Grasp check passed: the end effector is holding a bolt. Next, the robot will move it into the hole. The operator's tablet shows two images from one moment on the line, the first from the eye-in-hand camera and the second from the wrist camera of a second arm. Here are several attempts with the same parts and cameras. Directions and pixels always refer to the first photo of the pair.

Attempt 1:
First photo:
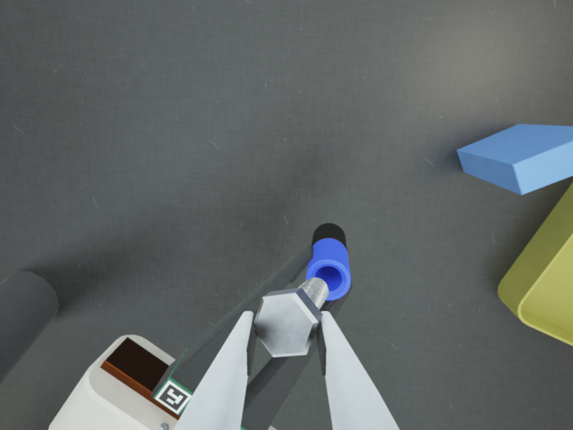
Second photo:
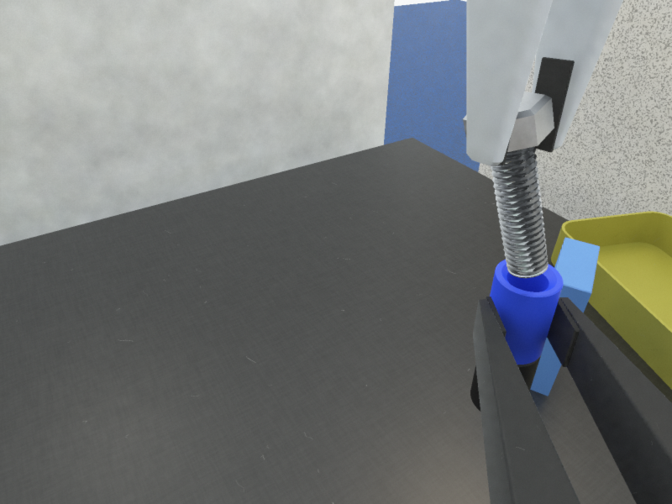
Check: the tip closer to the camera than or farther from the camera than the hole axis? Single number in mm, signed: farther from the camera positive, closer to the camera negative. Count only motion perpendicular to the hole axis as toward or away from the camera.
1.9
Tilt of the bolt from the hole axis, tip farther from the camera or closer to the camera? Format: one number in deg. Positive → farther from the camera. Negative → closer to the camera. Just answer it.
13.7
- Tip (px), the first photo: x=315, y=290
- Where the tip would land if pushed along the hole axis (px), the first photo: x=316, y=283
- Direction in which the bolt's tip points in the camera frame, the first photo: [0.28, -0.01, 0.96]

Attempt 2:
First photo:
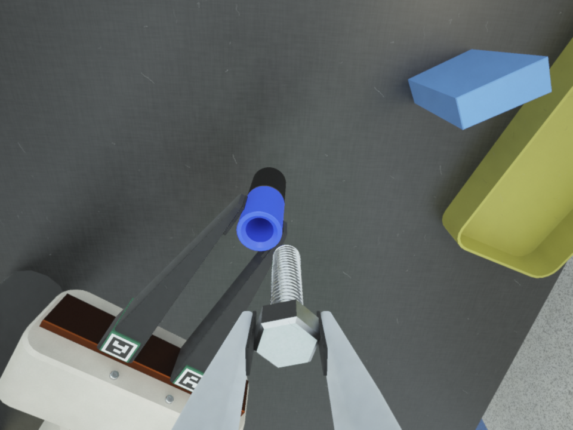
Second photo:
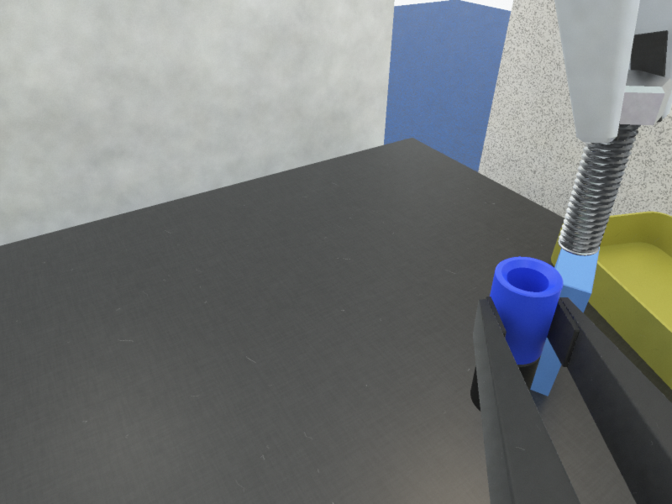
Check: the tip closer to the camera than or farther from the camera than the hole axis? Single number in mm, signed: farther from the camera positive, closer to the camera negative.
4.7
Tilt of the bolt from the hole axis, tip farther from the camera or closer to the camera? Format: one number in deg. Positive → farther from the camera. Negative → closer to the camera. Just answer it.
1.5
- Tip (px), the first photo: x=286, y=255
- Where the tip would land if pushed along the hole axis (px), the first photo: x=287, y=244
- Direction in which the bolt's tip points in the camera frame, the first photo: [0.00, -0.43, 0.90]

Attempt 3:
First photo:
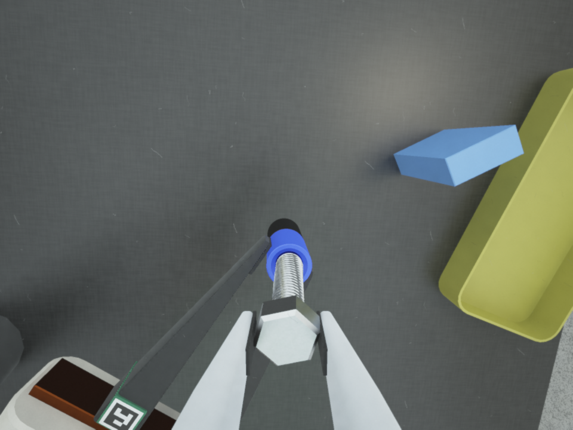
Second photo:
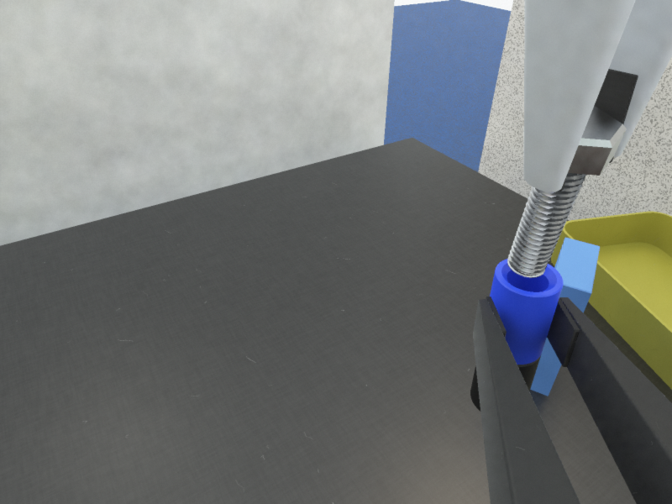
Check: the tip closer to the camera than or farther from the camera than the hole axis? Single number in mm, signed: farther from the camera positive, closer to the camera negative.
-1.8
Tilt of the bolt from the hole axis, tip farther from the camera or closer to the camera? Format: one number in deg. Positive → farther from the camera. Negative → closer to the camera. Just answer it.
-7.3
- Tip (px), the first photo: x=289, y=264
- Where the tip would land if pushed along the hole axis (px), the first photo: x=289, y=262
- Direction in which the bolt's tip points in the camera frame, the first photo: [0.03, -0.32, 0.95]
